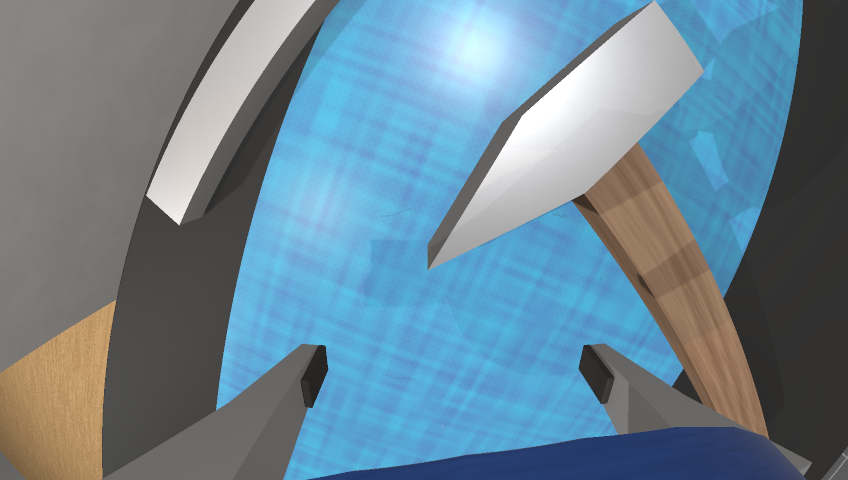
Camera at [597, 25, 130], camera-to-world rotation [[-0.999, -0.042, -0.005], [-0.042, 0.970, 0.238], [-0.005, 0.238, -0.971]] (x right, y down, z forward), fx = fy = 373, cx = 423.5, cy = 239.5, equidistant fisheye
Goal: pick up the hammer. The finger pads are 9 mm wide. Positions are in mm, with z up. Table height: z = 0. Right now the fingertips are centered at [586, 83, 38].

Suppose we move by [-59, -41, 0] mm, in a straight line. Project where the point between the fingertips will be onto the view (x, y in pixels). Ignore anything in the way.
[664, 232]

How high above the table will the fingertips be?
38 mm

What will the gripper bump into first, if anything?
Nothing
